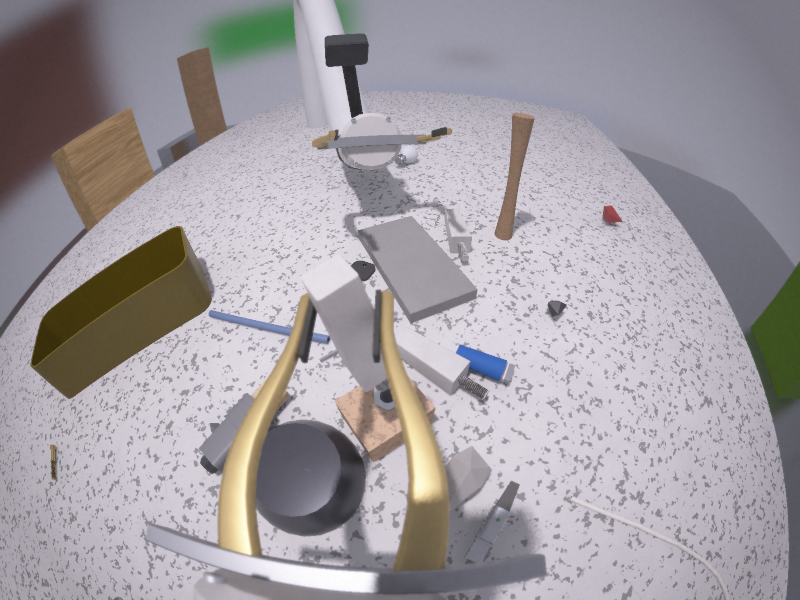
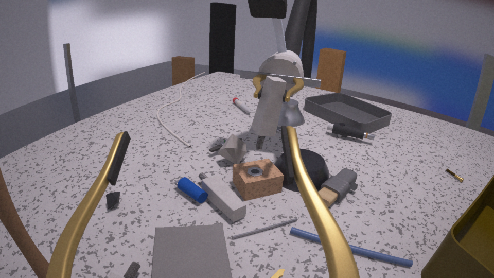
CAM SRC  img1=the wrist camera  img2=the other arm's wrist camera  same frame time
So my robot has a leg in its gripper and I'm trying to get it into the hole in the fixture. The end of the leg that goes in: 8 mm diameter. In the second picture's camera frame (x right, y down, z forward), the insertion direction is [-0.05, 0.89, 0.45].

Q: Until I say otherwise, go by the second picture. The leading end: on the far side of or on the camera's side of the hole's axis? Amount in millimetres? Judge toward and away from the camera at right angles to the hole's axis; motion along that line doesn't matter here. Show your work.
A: The second picture: leading end at (258, 148), hole at (255, 171)
The first picture: leading end at (382, 384), hole at (387, 395)
Let g be the gap along the axis, d the offset away from the second picture's camera, and s the offset to the right in the second picture
s ≈ 1.7 mm
In the second picture it looks 25.1 mm out along the axis: 0.83 g + 0.55 d = 25.1
In the first picture it looks 5.7 mm out along the axis: 0.45 g - 0.9 d = 5.7
Solving: g = 25.9 mm, d = 6.6 mm
Final answer: far side, 6.6 mm
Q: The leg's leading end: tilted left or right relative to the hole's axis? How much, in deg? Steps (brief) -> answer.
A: Leading end at (258, 148)
50 mm back along its center line: (269, 105)
If it were straight, that would be at (262, 104)
The difference has a component of 7.7 px right
At about 1.0 px/mm, that's 7.7 / 1.0 = 7.7 mm
Its upper end leans asin(7.7 / 50) = 9° that way, so its leading end points left
Final answer: left, 9 deg
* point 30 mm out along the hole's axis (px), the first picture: (383, 369)
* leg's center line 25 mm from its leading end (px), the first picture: (369, 360)
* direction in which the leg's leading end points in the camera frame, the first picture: [0.18, 0.65, 0.74]
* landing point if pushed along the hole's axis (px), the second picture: (257, 168)
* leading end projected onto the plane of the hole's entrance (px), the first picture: (386, 405)
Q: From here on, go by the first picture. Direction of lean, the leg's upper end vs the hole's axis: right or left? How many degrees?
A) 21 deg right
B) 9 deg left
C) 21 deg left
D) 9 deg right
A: B
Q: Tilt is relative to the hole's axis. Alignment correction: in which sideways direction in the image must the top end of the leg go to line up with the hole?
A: Right
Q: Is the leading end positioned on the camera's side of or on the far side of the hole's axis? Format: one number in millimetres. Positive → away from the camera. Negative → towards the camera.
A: -6.5
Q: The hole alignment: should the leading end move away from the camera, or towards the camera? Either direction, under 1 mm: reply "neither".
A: away
